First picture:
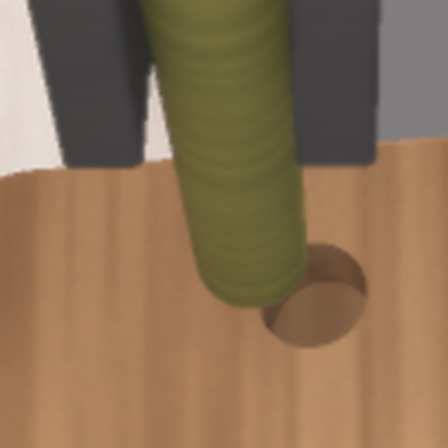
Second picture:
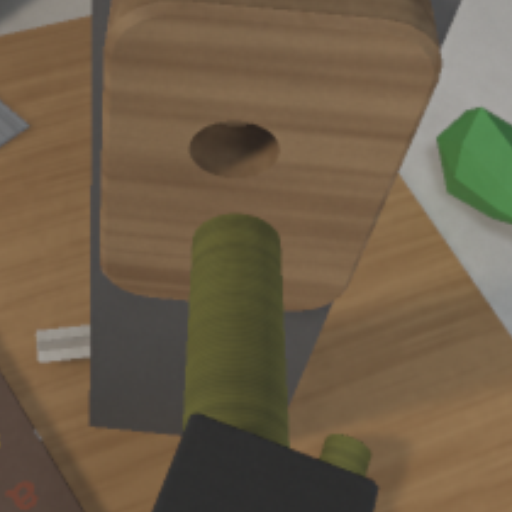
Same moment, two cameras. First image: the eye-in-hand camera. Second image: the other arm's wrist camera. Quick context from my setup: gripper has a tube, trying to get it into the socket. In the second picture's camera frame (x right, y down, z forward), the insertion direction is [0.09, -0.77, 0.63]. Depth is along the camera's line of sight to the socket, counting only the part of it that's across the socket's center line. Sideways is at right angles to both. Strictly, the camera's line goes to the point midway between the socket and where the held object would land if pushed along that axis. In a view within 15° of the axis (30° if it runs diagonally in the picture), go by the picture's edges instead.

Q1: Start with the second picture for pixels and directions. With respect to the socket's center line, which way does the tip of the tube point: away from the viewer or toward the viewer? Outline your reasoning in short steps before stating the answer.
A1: If it were straight, the tube would be seen about 57° from end-on
It's seen about 49° from end-on
Its back end leans 57 - 49 = 8° toward the viewer, so its tip points away from the viewer
So: Away

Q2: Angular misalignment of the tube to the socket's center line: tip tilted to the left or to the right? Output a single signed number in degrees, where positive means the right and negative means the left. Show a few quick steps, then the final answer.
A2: Tip at (236, 243)
20 mm back along its center line: (235, 362)
If it were straight, that would be at (233, 373)
The difference has a component of 1.9 px to the right
At about 7.87 px/mm, that's 1.9 / 7.87 = 0.2 mm
Its back end leans asin(0.2 / 20) = 1° that way, so its tip points to the left
So: -1

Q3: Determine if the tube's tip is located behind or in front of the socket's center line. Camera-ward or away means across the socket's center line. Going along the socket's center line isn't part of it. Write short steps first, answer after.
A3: The second picture: tip at (236, 243), socket at (234, 150)
The first picture: tip at (251, 255), socket at (312, 295)
Let g be the gap along the axis, d the offset away from the second picture's camera, and s the offset to the right in the second picture
s ≈ 0.6 mm
In the second picture it looks 13.3 mm out along the axis: 0.77 g + 0.63 d = 13.3
In the first picture it looks -4.8 mm across the axis (right is positive): -0.98 d - 0.21 s = -4.8
Solving: g = 13.4 mm, d = 4.8 mm
So: Behind
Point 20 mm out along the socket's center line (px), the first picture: (282, 214)
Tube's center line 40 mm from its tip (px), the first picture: (221, 36)
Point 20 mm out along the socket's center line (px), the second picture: (231, 265)
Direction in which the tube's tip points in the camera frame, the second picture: [0.09, -0.68, 0.73]
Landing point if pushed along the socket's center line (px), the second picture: (237, 170)
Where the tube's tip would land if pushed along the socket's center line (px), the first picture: (273, 306)
